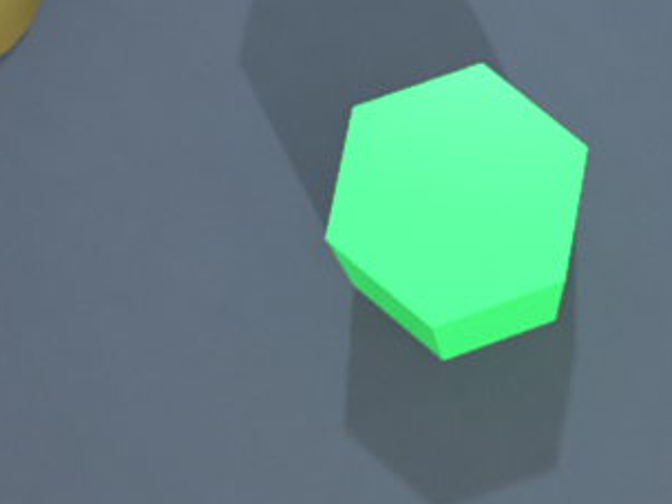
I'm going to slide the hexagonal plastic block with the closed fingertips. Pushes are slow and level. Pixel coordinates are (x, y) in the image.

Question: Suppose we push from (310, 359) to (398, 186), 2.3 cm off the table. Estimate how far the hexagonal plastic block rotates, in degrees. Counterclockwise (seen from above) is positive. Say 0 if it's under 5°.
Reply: -46
